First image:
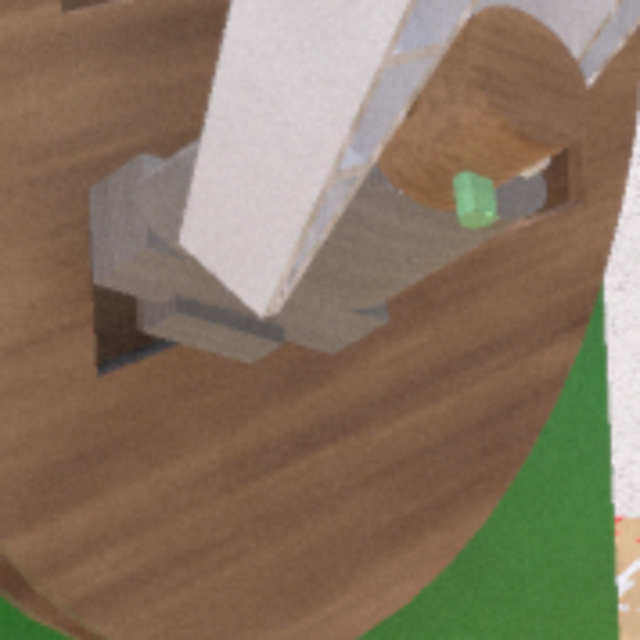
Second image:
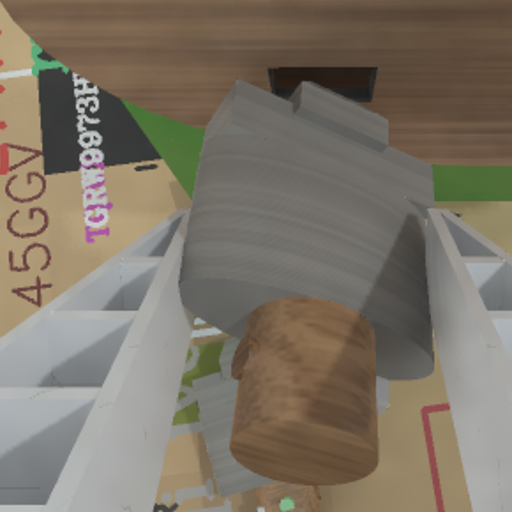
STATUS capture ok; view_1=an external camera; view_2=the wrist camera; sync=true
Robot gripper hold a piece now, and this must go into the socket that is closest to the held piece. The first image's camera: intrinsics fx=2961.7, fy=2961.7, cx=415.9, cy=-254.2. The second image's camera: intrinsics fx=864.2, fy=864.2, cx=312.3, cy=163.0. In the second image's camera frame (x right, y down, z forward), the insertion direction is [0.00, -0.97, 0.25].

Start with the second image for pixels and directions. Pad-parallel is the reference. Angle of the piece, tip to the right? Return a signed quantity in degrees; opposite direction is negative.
2
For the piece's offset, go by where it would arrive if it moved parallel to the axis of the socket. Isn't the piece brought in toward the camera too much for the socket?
No
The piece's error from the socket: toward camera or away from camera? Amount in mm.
Away from camera, 2.2 mm.
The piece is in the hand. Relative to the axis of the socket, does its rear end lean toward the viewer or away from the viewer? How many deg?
30° toward
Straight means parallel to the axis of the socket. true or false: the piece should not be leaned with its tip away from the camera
true
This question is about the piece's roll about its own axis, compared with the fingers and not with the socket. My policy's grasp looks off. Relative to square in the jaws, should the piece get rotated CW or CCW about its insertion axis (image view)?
CCW
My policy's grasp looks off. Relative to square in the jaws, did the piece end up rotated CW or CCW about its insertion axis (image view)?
CW
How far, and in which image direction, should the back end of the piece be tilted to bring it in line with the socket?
2° to the right
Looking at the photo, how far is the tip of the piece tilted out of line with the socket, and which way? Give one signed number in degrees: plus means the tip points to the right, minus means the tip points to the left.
2°
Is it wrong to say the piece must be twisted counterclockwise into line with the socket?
No
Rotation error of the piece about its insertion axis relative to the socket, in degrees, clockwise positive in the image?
+29
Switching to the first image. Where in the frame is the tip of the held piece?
(166, 303)
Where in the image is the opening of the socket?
(140, 285)
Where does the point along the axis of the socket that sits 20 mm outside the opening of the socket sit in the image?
(250, 298)
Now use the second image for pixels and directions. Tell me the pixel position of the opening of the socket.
(322, 85)
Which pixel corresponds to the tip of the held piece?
(322, 110)
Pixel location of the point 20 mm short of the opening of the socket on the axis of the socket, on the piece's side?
(322, 179)
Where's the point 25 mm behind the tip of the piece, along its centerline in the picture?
(317, 199)
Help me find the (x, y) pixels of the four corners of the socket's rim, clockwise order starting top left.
(271, 68), (374, 68), (368, 101), (276, 101)
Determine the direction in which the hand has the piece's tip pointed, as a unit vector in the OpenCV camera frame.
[0.04, -0.72, 0.70]
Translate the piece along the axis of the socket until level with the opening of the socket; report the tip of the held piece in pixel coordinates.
(322, 89)
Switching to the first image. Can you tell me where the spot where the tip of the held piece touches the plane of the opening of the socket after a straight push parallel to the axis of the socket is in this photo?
(141, 299)
